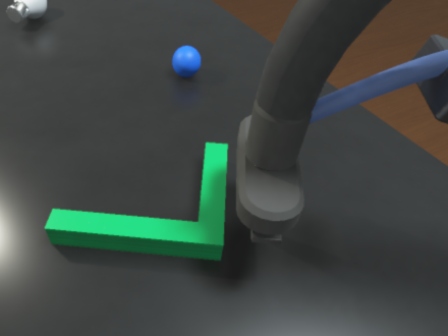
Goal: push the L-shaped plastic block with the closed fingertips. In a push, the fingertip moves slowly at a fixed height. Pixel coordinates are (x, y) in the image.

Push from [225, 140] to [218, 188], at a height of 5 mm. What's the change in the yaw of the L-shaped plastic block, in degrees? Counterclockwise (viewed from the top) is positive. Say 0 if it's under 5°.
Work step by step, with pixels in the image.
In the image, it goes mostly down.
The center of mass is at [170, 213]. Projected to the push's height, it's at [170, 218].
The push's line passes right of the center of mass.
Pushing down, right of the center of mass, turns it clockwise.
Answer: -11
